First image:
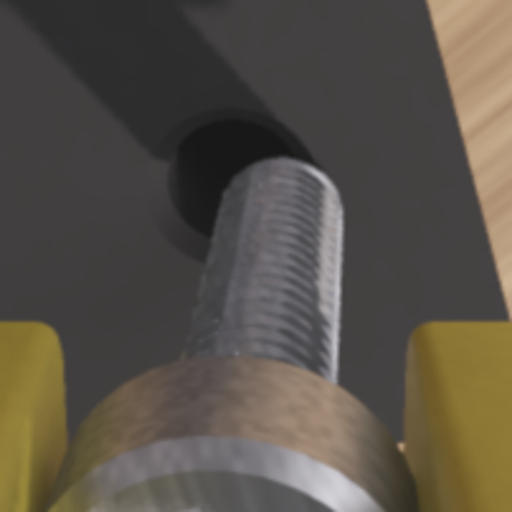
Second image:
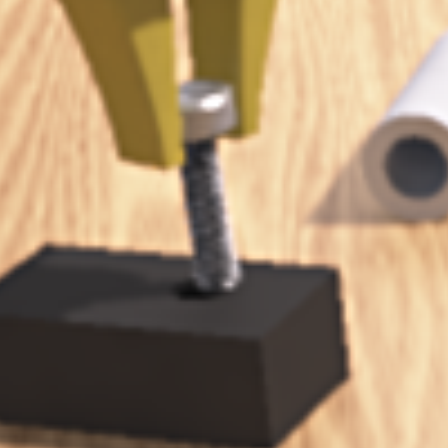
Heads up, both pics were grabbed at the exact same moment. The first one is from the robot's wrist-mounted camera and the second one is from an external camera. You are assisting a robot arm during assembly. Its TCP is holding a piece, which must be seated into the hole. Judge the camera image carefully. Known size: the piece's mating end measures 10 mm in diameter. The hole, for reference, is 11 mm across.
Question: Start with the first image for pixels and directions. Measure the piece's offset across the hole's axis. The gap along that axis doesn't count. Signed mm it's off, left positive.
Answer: -4.1 mm

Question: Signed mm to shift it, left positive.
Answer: 4.1 mm

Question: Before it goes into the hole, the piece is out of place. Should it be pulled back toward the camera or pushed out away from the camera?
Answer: Pulled back

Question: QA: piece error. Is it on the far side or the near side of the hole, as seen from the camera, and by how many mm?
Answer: Far side, 1.4 mm

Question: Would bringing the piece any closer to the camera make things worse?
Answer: No

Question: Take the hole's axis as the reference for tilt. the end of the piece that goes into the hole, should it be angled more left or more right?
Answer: left

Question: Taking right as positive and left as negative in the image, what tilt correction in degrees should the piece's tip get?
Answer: -2°
